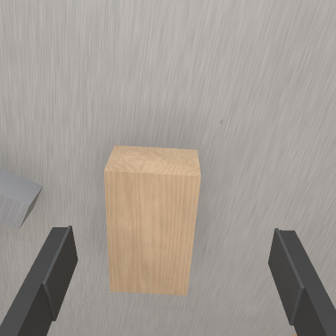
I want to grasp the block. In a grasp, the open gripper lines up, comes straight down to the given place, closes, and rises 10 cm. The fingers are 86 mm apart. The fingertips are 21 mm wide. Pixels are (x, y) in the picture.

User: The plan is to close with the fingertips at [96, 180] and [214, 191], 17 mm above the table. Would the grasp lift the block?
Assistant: Yes
